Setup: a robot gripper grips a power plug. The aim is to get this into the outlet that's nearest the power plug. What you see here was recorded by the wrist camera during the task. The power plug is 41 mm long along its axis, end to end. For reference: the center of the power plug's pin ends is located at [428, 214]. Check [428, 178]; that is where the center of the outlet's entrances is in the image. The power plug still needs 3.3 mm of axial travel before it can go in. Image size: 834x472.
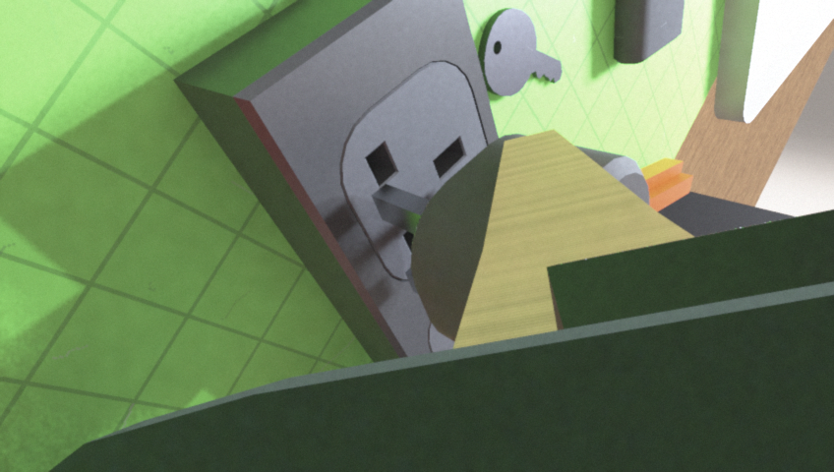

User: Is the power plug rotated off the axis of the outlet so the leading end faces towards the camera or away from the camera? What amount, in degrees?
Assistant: 0 deg
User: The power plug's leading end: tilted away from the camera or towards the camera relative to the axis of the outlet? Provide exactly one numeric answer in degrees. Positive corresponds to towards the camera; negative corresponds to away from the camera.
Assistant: 0
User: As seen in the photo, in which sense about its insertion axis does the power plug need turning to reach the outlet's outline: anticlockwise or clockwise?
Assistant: anticlockwise
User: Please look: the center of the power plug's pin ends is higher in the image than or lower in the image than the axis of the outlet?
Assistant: lower
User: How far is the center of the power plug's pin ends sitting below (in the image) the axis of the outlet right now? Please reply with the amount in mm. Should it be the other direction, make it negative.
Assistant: +8
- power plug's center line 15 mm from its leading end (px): [480, 235]
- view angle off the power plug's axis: 48 deg
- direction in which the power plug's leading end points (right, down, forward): [-0.68, -0.31, 0.67]
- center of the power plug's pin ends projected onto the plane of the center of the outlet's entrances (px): [418, 210]
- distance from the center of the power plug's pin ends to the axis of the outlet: 8 mm
